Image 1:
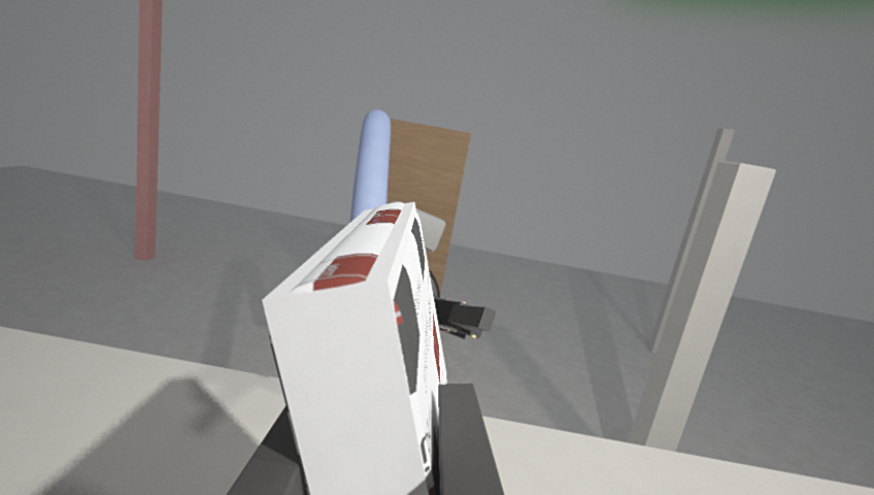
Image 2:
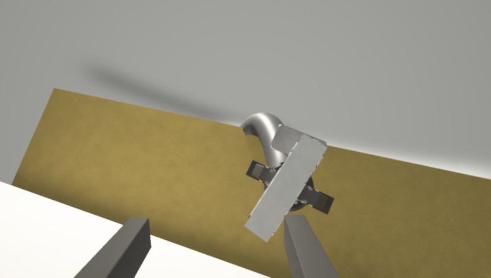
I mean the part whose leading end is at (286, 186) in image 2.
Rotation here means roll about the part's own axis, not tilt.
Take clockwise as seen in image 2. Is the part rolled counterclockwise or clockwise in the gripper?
Clockwise
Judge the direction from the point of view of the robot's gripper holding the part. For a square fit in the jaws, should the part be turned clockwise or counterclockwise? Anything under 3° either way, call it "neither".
Clockwise
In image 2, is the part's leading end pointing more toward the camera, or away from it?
Toward
